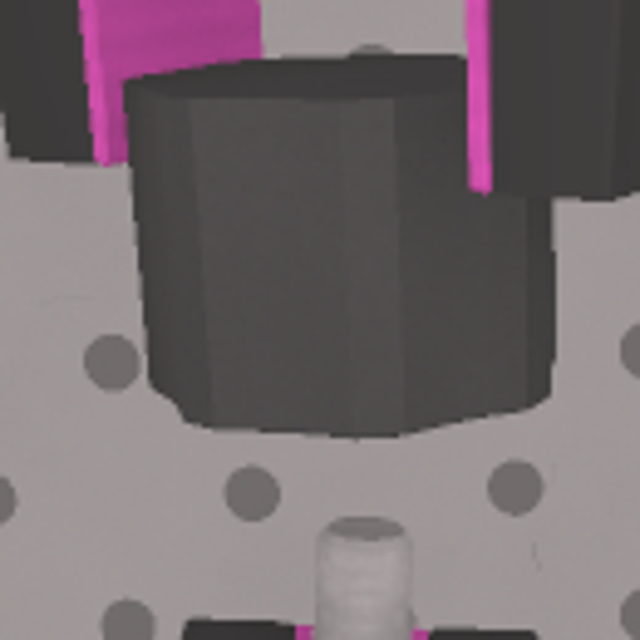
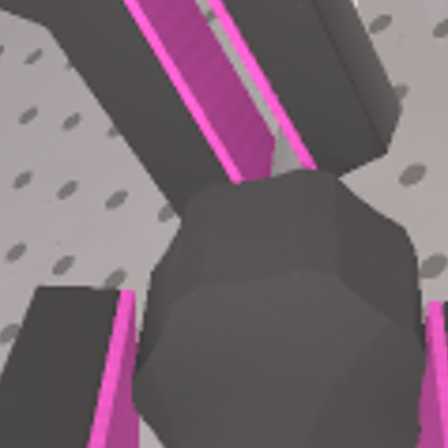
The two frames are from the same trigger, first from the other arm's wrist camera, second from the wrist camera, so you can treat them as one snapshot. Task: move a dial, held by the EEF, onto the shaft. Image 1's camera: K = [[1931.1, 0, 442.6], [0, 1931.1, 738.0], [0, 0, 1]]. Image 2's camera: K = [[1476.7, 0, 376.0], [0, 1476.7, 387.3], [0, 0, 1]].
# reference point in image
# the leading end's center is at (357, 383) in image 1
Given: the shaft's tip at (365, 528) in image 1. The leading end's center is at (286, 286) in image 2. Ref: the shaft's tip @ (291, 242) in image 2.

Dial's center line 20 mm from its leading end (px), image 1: (345, 123)
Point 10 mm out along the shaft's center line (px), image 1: (369, 410)
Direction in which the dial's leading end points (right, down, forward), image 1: [0.03, 0.91, 0.42]
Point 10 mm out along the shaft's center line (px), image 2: (285, 285)
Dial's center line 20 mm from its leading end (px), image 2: (283, 379)
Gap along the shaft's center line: 12.4 mm
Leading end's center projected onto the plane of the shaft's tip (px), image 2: (293, 232)
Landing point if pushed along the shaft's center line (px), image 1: (352, 532)
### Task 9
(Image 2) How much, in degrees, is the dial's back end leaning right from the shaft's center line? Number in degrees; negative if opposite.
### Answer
2.8
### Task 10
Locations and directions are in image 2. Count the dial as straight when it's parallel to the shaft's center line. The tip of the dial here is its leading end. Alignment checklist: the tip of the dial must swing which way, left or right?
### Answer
right
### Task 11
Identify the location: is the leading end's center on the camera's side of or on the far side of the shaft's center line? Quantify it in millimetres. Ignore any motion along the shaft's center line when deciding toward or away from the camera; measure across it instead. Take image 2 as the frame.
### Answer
Camera's side, 1.6 mm
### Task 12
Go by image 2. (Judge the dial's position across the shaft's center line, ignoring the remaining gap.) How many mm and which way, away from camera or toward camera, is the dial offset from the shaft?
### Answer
1.6 mm toward the camera.
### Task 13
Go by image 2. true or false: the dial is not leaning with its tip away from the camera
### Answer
false
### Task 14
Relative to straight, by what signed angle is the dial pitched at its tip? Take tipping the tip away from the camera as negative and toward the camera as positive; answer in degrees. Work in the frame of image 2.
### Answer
-3.5°
